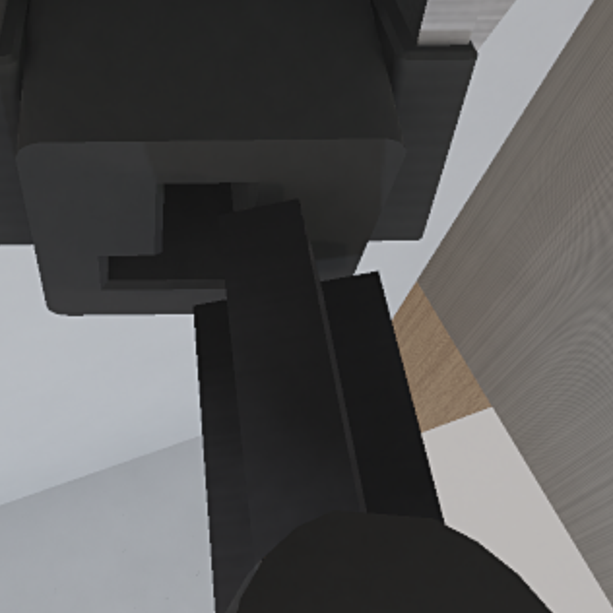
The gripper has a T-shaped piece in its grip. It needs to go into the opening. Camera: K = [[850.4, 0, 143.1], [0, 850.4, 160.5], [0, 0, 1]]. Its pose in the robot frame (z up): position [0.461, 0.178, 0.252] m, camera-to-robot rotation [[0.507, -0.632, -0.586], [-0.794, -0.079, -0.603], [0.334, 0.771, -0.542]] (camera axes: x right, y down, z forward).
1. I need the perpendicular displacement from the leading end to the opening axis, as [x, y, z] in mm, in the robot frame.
[-3.4, 5.2, -2.1]
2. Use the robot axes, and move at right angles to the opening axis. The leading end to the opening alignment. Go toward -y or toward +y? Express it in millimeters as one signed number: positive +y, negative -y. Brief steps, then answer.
Move to the right ≈ -6.5 mm, along [0.62, -0.72, 0.32]
Move away from the viewer ≈ -0.8 mm, along [-0.77, -0.64, 0.05]
y: -6.5 × -0.72 + -0.8 × -0.64 = 5.2 mm
Final answer: +5.2
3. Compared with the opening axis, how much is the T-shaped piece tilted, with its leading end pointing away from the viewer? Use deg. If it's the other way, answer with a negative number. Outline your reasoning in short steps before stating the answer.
If it were straight, the T-shaped piece would be seen about 62° from end-on
It's seen about 54° from end-on
Its tail end leans 62 - 54 = 8° toward the viewer, so its leading end points away from the viewer
Final answer: +8
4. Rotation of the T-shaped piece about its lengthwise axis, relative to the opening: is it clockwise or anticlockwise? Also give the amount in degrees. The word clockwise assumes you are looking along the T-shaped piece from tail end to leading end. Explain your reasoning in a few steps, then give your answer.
Across its leading end, its midline runs from x=183, y=285 to x=374, y=248
Matched to the opening, that would run from x=180, y=268 to x=373, y=265
So it's rolled about 17° anticlockwise
Final answer: 17 degrees anticlockwise
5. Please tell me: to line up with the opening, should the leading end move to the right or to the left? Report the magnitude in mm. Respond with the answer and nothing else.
6.5 mm left
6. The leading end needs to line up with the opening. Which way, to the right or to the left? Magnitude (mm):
6.5 mm left
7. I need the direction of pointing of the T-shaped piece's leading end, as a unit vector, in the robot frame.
[0.04, -0.35, -0.94]
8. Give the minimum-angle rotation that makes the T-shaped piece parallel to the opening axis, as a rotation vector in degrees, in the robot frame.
[4, -7, 3]
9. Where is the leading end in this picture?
x=277, y=267
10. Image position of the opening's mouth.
x=201, y=241
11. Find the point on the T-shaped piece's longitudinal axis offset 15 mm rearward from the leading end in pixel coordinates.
x=302, y=424
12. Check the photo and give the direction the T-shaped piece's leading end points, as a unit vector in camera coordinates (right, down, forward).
[-0.02, -0.72, 0.70]
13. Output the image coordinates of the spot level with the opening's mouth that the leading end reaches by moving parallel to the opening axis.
x=273, y=240
